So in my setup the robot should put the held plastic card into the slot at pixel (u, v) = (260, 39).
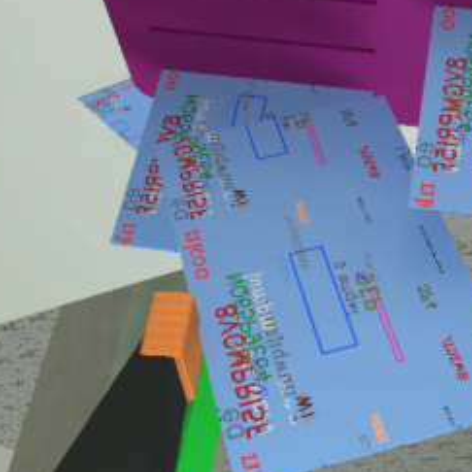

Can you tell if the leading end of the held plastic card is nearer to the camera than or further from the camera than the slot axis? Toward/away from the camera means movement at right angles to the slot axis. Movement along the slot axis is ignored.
Further

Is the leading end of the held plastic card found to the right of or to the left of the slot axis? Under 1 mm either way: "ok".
Right

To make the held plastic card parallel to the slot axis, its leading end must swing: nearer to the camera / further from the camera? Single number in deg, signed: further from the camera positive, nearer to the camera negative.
-15

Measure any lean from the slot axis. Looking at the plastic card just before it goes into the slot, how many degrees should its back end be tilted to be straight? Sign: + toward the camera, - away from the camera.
-15°

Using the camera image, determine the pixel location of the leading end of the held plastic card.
(271, 120)

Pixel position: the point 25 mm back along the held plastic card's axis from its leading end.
(299, 198)

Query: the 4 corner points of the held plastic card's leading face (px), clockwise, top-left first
(159, 142), (378, 95), (377, 99), (160, 145)

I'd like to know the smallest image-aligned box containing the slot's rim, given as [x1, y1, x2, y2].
[152, 26, 370, 52]

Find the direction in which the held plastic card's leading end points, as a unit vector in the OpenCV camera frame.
[-0.29, -0.82, 0.49]

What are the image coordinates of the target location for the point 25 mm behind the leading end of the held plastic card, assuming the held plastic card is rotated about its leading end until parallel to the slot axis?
(250, 211)

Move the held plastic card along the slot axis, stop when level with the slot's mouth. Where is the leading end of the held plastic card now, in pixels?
(286, 51)

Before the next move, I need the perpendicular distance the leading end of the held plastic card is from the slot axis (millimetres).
6.6
